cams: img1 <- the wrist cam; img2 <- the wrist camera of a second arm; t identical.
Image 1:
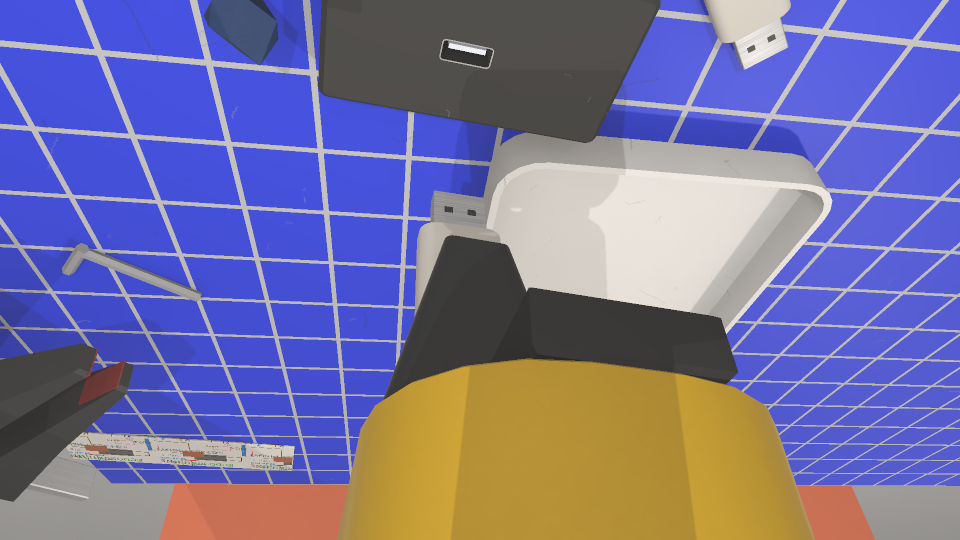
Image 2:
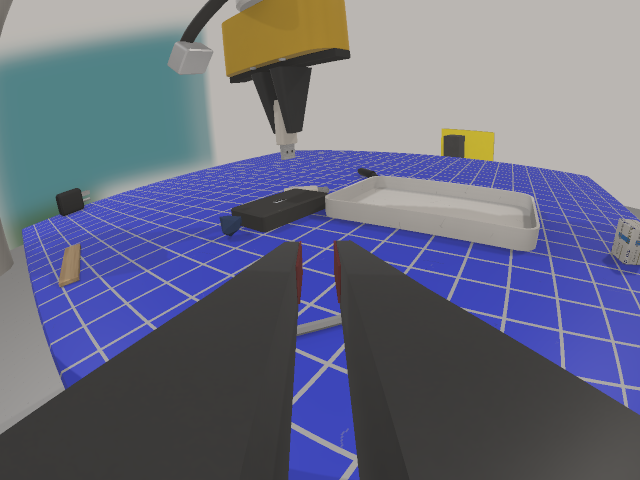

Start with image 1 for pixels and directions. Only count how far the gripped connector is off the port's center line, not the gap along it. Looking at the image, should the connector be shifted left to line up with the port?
No
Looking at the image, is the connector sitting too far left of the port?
Yes
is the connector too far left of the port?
yes
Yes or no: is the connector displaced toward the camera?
No
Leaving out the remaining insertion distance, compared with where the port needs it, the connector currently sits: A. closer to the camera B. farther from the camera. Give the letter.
B
